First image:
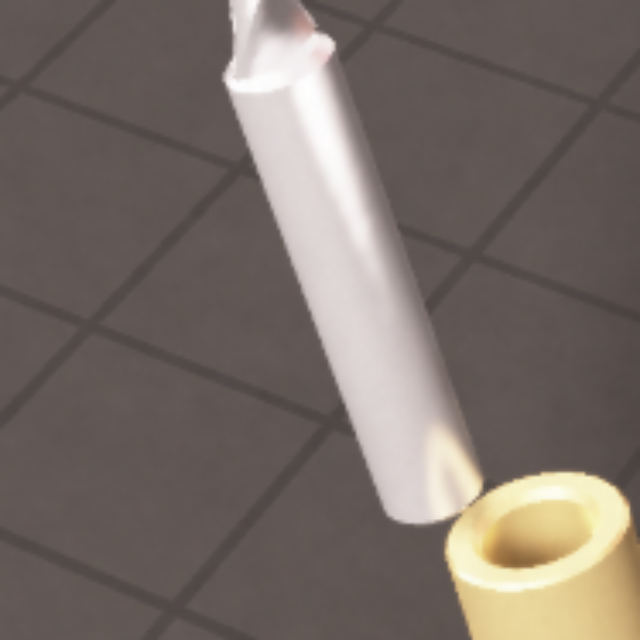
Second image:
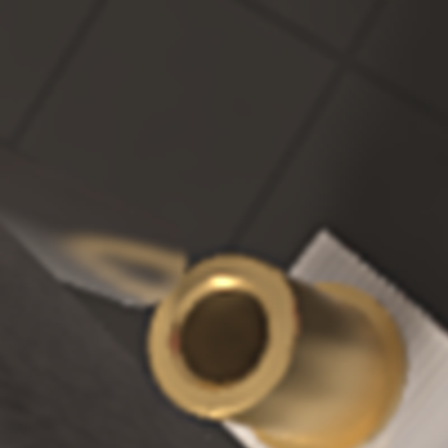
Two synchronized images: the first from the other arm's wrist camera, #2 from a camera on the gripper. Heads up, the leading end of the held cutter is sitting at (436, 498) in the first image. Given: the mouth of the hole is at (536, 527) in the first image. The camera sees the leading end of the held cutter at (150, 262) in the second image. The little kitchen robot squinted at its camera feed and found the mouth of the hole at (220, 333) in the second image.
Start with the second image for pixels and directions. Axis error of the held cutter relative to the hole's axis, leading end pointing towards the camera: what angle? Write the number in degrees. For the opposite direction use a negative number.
+1
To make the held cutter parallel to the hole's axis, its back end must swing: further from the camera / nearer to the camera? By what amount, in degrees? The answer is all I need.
1° nearer
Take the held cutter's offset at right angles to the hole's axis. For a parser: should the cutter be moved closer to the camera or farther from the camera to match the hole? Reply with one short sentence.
It should be moved closer to the camera.
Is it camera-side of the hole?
No.
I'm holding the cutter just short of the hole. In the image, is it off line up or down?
up
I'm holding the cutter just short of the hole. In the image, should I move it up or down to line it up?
down
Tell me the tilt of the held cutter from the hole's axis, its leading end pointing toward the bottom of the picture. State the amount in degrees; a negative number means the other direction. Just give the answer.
-1
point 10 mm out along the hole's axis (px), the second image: (180, 318)
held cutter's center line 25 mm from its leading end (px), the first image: (358, 284)
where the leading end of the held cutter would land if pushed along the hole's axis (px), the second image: (152, 263)
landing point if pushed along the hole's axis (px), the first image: (436, 500)
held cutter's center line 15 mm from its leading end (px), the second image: (83, 236)
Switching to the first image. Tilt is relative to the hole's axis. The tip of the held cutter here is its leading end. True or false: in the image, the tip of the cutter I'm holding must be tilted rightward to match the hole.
False
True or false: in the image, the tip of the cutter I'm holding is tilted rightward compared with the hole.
True
